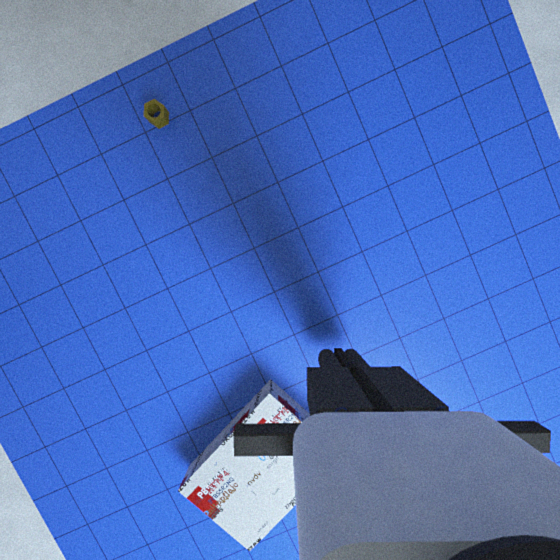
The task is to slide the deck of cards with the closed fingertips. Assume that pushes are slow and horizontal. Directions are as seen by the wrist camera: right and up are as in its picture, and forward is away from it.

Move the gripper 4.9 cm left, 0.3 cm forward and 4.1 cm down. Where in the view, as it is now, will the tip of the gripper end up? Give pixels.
[263, 417]

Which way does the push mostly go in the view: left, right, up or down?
left

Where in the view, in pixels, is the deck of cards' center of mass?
[260, 462]

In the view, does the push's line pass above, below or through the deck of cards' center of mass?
Above it

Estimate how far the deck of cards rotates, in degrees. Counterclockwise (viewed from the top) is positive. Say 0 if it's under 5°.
19
